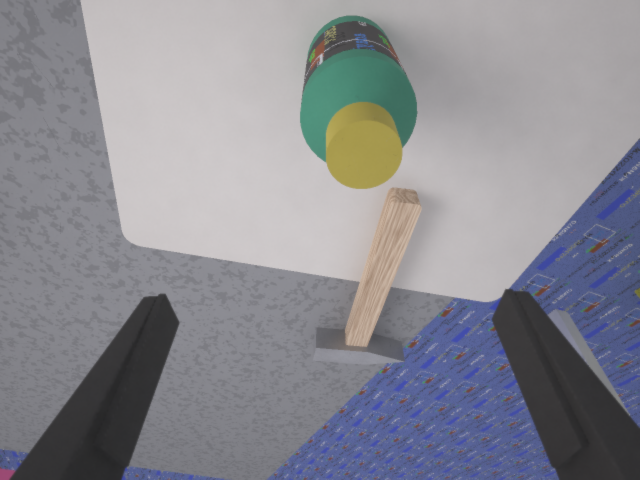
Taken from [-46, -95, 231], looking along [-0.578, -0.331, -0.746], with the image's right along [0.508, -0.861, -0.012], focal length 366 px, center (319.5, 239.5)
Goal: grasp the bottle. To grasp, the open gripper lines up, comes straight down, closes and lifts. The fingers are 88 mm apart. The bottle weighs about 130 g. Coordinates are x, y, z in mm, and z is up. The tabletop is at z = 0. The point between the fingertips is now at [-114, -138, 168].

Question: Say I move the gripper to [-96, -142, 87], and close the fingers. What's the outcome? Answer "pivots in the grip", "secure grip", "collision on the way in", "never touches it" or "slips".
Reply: secure grip

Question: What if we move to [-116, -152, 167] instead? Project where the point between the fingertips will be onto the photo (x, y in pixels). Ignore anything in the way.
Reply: [368, 322]

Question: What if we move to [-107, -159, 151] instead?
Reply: [401, 273]

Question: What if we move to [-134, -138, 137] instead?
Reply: [302, 267]
